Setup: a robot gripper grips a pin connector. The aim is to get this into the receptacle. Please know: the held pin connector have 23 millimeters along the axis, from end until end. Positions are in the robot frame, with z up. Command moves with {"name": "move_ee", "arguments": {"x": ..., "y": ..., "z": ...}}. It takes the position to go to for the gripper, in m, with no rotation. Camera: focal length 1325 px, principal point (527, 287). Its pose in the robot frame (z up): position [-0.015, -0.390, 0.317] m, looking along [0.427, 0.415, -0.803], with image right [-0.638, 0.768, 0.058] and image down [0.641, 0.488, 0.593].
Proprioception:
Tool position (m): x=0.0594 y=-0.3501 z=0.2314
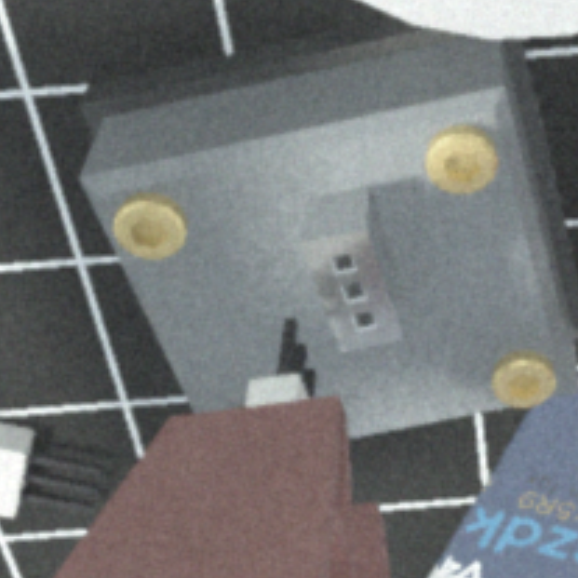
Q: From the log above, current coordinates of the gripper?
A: x=0.0594 y=-0.3501 z=0.2314
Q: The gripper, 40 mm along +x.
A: {"name": "move_ee", "arguments": {"x": 0.0994, "y": -0.3501, "z": 0.2314}}
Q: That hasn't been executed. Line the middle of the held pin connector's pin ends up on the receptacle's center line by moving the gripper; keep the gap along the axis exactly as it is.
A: {"name": "move_ee", "arguments": {"x": 0.0512, "y": -0.3497, "z": 0.2314}}
